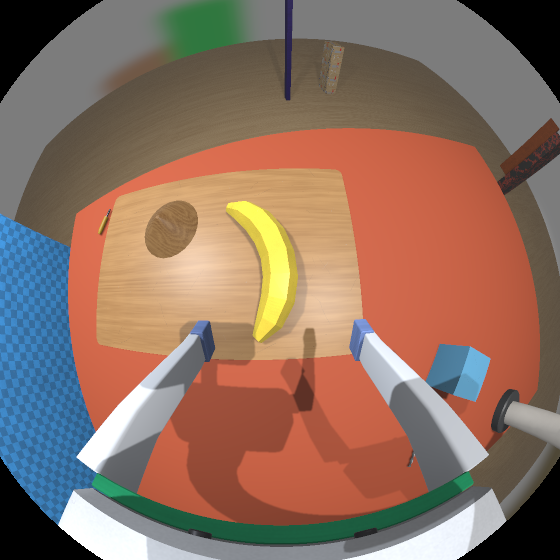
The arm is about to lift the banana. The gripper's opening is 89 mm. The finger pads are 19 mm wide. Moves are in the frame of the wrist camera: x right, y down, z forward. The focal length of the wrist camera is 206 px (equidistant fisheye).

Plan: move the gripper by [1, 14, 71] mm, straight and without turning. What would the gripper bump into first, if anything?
Nothing

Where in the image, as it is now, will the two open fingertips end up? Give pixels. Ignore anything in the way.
[236, 330] and [327, 329]

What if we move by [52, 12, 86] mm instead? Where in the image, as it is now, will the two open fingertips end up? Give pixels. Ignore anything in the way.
[288, 326] and [368, 322]

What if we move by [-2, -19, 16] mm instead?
[216, 303] and [342, 302]

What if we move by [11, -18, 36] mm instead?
[239, 302] and [350, 301]
